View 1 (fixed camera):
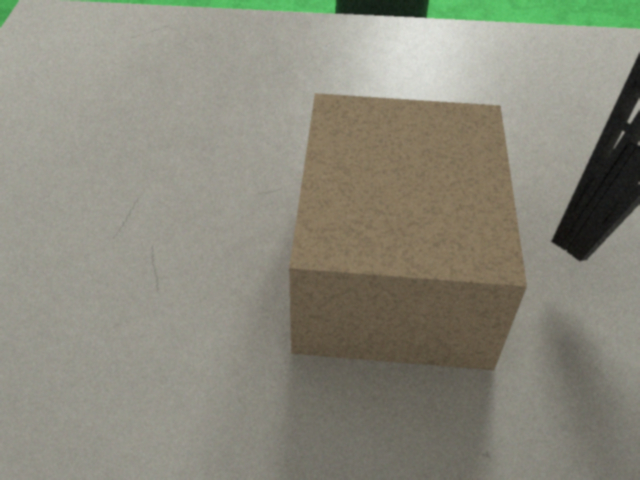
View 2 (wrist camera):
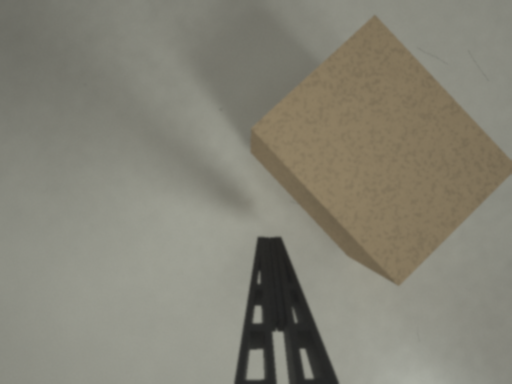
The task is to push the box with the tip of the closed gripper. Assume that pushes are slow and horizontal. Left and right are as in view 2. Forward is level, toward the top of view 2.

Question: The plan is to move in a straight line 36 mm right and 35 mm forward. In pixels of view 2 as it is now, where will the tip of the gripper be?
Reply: (341, 169)

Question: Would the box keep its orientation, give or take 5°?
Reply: Yes
